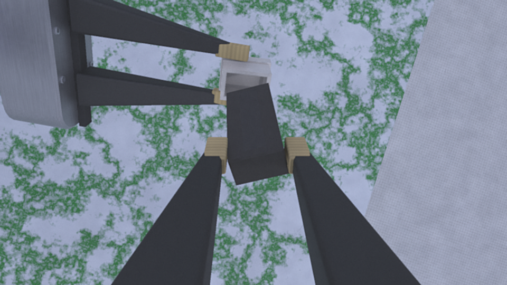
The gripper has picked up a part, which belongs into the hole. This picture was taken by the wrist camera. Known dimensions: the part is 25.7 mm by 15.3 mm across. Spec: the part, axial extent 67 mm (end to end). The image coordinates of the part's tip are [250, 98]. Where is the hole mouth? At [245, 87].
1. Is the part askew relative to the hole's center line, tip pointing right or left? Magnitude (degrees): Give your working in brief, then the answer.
Tip at [250, 98]
50 mm back along its center line: [256, 146]
If it were straight, that would be at [255, 137]
The difference has a component of 0.4 px right
At about 2.06 px/mm, that's 0.4 / 2.06 = 0.2 mm
Its tail end leans asin(0.2 / 50) = 0° that way
Final answer: 0 degrees
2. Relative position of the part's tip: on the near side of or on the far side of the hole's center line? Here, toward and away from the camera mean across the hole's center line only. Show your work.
Tip at [250, 98], hole at [245, 87]
Gap along the axis ≈ 27.9 mm
Pushed straight in, it lands at [248, 82]
Its miss has a component of 4.1 px to the near side
Scale that way ≈ 1.42 px/mm
Offset = 4.1 / 1.42 = 2.9 mm
Final answer: near side
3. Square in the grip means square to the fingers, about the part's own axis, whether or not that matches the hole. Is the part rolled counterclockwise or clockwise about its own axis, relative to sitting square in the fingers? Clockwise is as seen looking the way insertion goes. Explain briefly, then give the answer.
Across its tip, its midline runs from [231, 103] to [269, 93]
Square in the fingers, that would run from [230, 98] to [270, 97]
So it's rolled about 14° counterclockwise
Final answer: counterclockwise
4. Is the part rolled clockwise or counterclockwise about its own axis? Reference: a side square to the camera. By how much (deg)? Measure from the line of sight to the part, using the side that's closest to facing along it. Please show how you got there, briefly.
Across its tip, its midline runs from [231, 103] to [269, 93]
Square to the camera, that would run from [230, 100] to [269, 95]
So it's rolled about 7° counterclockwise
Final answer: 7 degrees counterclockwise
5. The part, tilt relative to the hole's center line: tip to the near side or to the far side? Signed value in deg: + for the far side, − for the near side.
-6
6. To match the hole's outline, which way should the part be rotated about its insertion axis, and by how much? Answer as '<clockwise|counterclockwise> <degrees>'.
clockwise 22
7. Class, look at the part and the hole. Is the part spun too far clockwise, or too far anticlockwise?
anticlockwise
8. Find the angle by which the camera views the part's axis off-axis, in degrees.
28
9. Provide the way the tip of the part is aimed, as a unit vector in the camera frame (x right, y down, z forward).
[-0.07, -0.57, 0.82]
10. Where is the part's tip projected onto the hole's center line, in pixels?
[247, 103]
